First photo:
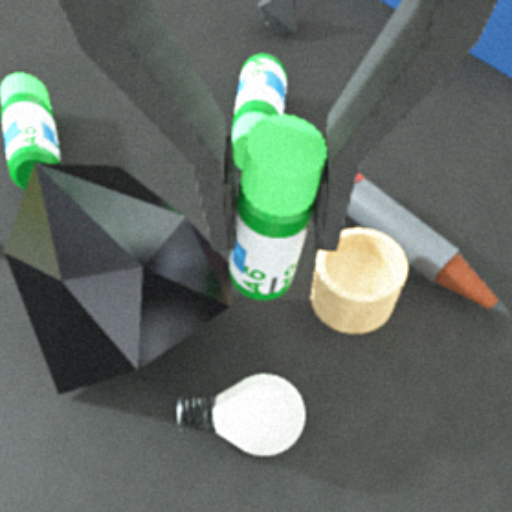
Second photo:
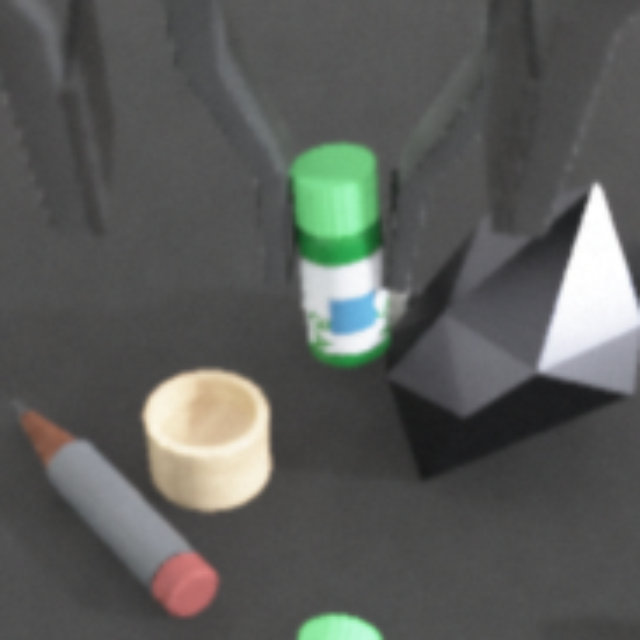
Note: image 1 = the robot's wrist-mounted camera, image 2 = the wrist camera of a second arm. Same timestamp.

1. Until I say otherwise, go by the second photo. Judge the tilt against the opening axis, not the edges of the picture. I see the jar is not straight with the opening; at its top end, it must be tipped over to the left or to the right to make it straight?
It must be tipped to the right.
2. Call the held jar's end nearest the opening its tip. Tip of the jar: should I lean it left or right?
Left.
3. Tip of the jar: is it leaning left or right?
Right.
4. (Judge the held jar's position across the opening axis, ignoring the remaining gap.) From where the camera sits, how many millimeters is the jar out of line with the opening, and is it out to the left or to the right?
37.7 mm, to the right
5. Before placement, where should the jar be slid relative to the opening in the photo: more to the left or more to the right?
It should be slid more to the left.
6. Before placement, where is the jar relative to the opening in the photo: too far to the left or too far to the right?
It's too far to the right.
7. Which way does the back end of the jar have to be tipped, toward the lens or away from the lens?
Toward the lens
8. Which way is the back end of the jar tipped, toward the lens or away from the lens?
Away from the lens
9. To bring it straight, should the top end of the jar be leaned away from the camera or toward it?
Lean it 3 degrees toward the camera.
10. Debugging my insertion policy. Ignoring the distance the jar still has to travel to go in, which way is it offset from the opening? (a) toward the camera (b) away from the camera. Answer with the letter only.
b
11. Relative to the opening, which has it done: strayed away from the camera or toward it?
away
